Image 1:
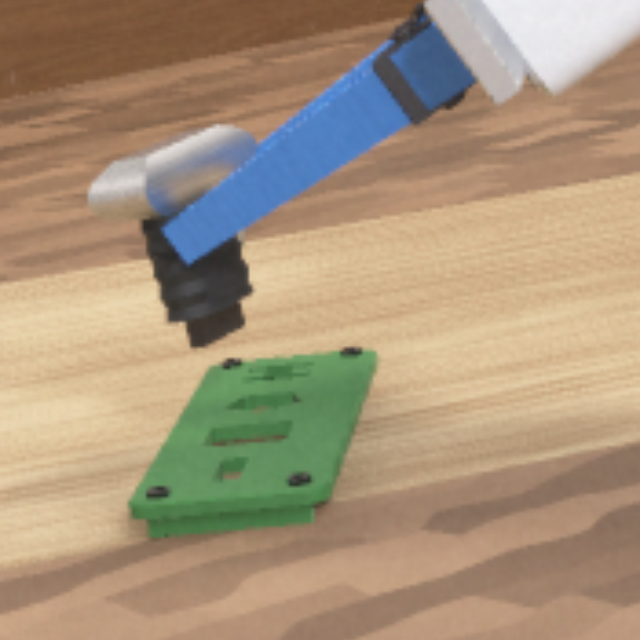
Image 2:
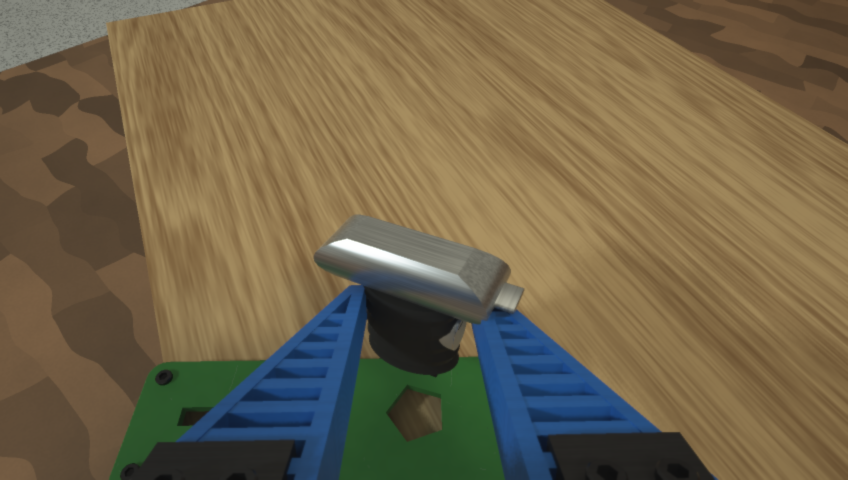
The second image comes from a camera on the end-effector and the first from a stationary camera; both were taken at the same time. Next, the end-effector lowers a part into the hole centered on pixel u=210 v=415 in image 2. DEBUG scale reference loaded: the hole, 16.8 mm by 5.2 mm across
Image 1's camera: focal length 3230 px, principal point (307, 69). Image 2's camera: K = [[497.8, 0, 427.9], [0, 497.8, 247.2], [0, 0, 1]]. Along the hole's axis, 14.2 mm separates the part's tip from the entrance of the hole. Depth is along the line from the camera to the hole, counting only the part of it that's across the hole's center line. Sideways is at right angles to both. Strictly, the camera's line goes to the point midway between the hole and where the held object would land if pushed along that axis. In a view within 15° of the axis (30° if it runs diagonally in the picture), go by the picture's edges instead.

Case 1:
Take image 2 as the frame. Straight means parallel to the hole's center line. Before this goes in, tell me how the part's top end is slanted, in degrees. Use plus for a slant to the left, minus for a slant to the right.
-3.3°
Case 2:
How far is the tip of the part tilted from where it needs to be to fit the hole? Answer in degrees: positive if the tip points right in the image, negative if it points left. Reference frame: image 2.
-3.3°
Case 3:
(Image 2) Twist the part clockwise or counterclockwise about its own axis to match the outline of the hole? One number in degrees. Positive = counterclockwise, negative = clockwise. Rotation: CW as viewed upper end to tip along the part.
26.8
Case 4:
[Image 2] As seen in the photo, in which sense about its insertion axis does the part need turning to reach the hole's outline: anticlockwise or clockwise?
anticlockwise
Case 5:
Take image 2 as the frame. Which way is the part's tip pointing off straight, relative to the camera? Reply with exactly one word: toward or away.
toward
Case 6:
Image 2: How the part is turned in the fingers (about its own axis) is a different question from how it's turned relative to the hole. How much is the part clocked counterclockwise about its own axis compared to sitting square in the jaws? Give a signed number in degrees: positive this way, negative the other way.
-26.8
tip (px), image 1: (219, 337)
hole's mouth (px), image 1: (230, 468)
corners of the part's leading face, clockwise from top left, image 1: (192, 348), (231, 327), (245, 325), (206, 346)
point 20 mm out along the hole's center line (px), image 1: (217, 363)
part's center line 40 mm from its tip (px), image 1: (167, 147)
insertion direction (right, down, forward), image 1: [0.12, 0.99, 0.11]
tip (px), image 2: (413, 362)
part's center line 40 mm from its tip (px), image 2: (410, 247)
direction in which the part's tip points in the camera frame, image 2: [0.00, 0.76, 0.65]
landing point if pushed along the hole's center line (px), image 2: (414, 386)
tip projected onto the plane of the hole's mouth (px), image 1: (227, 405)
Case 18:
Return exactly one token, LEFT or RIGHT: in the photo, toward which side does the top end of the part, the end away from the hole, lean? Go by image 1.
LEFT
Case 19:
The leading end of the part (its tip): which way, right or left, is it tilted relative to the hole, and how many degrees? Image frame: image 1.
Right, 8.2°
